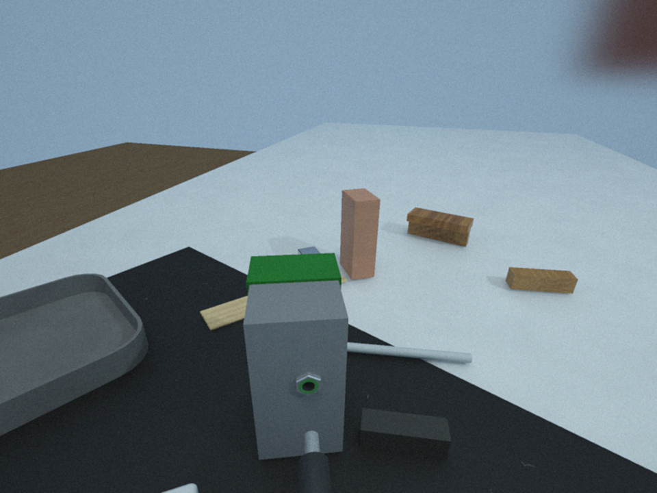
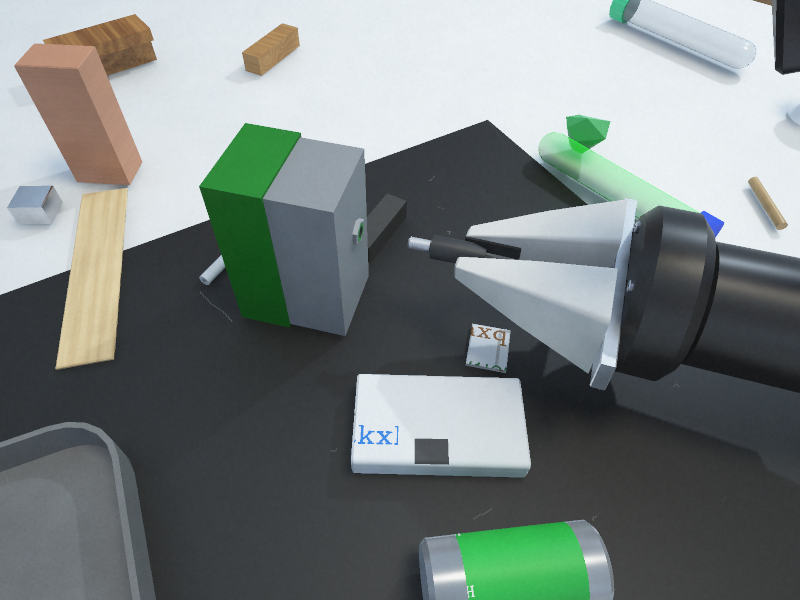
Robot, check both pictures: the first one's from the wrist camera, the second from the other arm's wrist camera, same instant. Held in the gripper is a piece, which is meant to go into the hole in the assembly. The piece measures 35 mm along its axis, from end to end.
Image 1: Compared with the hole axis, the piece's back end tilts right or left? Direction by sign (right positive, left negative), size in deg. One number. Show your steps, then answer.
Tip at (311, 433)
20 mm back along its center line: (314, 488)
If it were straight, that would be at (315, 488)
The difference has a component of 0.3 px left
At about 3.03 px/mm, that's 0.3 / 3.03 = 0.1 mm
Its back end leans asin(0.1 / 20) = 0° that way
=> 0

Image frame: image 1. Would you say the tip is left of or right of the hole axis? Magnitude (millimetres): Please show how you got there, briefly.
Tip at (311, 433), hole at (308, 386)
Gap along the axis ≈ 22.9 mm
Pushed straight in, it lands at (307, 386)
Its miss has a component of 1.2 px left
Scale that way ≈ 2.28 px/mm
Offset = 1.2 / 2.28 = 0.5 mm
=> 0.5 mm left

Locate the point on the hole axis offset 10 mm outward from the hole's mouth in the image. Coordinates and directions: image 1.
(310, 405)

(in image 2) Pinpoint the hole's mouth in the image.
(360, 232)

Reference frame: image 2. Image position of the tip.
(408, 242)

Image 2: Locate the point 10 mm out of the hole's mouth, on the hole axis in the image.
(381, 236)

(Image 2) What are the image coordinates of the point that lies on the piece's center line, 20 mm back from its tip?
(451, 250)

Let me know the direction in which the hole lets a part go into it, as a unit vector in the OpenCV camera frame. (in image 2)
[-0.97, -0.21, 0.14]

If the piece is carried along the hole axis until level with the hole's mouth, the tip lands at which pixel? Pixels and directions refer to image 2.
(360, 232)
